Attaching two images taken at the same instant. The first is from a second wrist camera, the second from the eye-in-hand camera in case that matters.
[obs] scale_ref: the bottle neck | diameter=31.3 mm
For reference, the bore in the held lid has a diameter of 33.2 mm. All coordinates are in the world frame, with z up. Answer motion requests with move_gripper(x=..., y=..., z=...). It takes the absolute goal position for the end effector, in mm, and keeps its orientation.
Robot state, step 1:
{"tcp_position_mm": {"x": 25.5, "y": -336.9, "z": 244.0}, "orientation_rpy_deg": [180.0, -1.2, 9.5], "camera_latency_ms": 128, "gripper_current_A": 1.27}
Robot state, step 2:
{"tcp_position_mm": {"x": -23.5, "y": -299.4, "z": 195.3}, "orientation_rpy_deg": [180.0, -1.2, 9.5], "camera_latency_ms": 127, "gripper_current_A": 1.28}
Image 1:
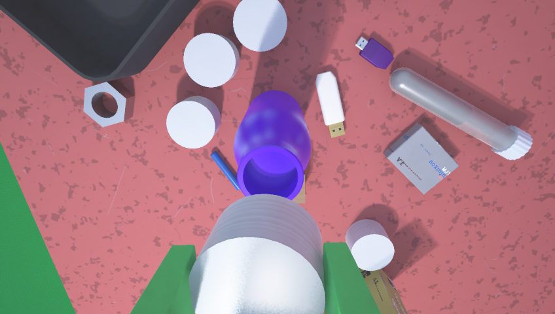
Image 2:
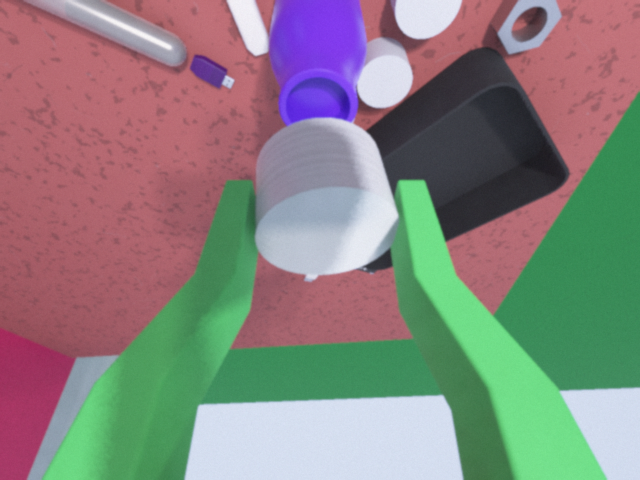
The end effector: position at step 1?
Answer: {"x": 25.5, "y": -336.9, "z": 244.0}

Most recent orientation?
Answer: [180.0, -1.2, 9.5]

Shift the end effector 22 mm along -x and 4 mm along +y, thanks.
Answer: move_gripper(x=-45.5, y=-295.4, z=195.3)
